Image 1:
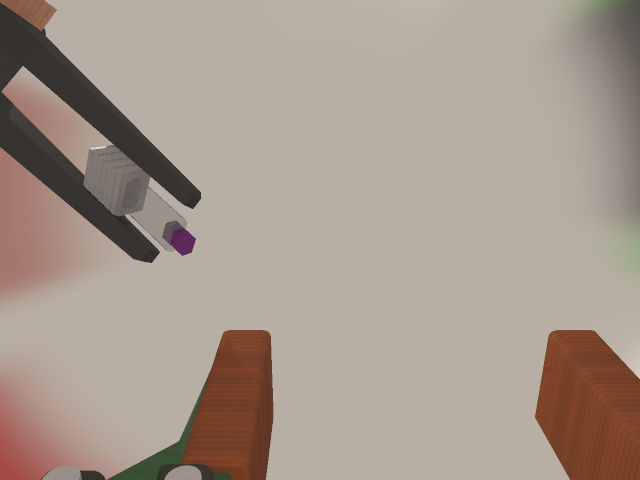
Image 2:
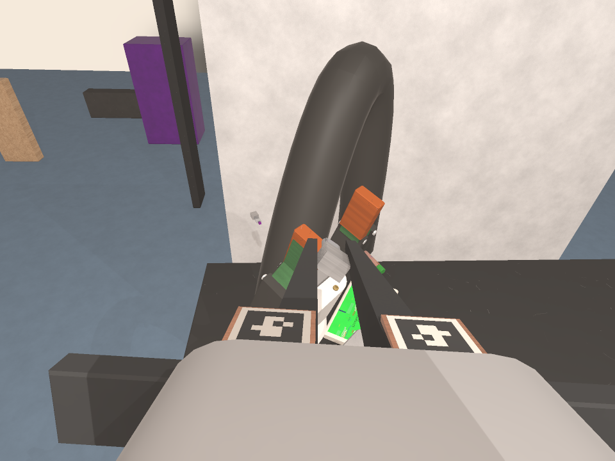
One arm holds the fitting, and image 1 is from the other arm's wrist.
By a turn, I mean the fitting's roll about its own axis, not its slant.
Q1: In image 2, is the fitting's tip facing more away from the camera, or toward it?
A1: Away

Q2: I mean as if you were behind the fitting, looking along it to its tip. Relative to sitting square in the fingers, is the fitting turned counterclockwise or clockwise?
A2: Clockwise

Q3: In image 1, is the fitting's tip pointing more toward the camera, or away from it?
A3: Toward

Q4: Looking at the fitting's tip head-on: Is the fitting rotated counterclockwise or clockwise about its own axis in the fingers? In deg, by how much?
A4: Counterclockwise, 32°
